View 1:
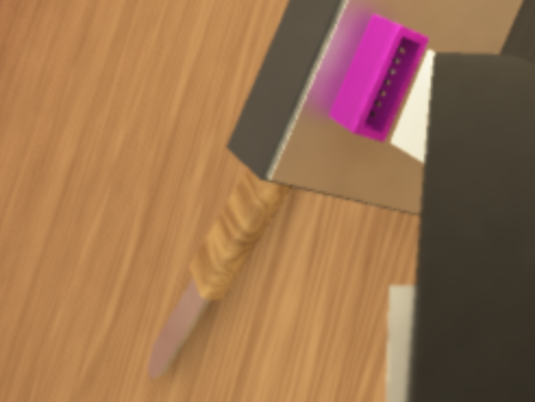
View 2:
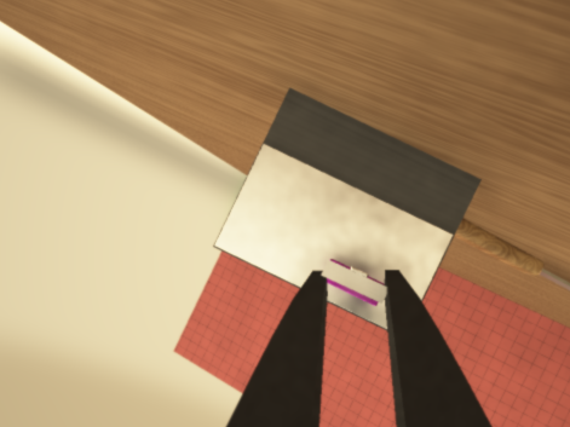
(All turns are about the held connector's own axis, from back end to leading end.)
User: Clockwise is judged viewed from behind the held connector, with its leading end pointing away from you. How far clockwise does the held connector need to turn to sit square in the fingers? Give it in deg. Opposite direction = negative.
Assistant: -26
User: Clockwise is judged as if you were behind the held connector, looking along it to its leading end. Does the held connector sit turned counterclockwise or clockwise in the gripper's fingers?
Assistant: Clockwise
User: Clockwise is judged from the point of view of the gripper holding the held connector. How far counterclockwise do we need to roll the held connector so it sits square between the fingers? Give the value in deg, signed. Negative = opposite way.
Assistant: 26
